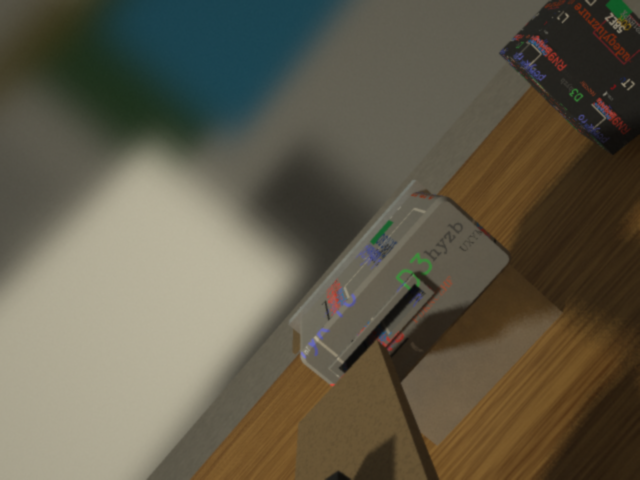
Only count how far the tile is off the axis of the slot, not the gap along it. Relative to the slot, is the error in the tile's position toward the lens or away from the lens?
Away from the lens
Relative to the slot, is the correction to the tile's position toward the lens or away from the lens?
Toward the lens
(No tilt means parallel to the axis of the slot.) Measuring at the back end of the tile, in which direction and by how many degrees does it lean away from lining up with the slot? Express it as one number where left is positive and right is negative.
+2°
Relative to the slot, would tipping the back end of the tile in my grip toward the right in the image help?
Yes
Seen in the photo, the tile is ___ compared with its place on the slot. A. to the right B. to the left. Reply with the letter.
B
